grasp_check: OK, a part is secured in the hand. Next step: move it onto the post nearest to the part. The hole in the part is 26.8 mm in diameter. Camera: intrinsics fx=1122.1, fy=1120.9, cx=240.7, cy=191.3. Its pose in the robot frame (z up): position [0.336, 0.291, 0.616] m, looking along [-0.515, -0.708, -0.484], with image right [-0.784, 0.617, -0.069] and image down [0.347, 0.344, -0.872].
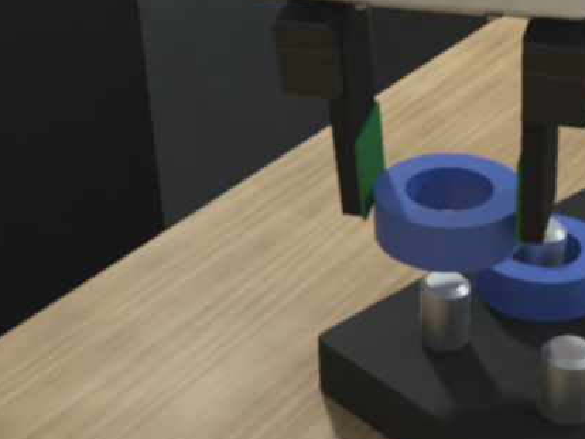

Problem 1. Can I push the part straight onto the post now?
Yes. It's lined up and straight, so slide it straight on.

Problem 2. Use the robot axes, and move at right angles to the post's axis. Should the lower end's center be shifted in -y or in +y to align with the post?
-y

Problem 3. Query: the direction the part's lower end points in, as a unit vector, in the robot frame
[-0.01, -0.01, -1.00]

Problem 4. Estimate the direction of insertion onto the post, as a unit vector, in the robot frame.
[0.00, 0.00, -1.00]
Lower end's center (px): [448, 232]
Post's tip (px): [445, 280]
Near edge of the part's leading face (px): [447, 273]
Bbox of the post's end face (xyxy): [426, 270, 463, 290]
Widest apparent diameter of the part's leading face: 149 px
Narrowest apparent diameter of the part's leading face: 78 px
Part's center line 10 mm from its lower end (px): [448, 204]
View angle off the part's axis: 58°
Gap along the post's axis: 18 mm
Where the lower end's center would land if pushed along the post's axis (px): [447, 281]
